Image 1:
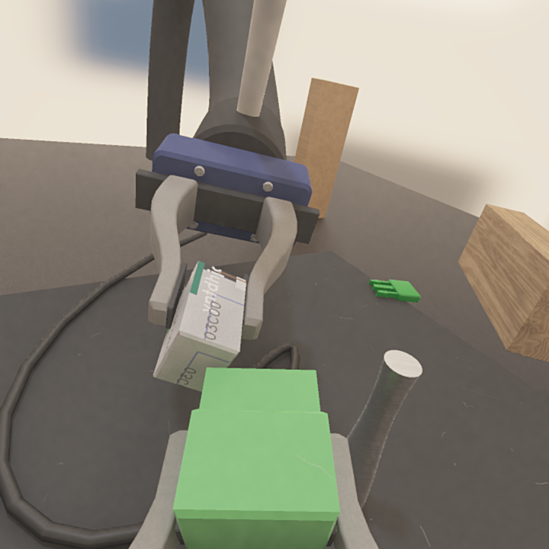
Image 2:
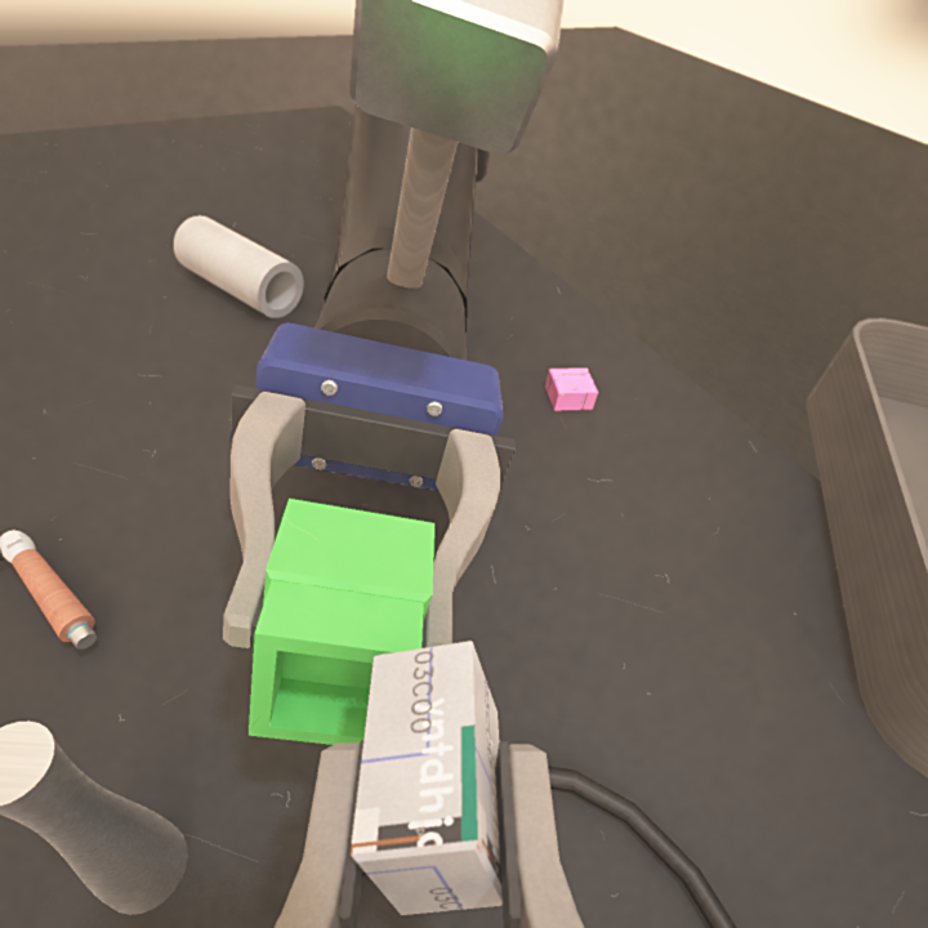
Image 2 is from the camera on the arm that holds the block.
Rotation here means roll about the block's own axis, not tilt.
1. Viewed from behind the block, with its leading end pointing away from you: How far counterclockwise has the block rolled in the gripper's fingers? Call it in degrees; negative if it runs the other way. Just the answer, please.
15
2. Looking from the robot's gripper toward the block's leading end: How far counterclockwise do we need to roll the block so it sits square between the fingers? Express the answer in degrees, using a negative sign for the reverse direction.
-15
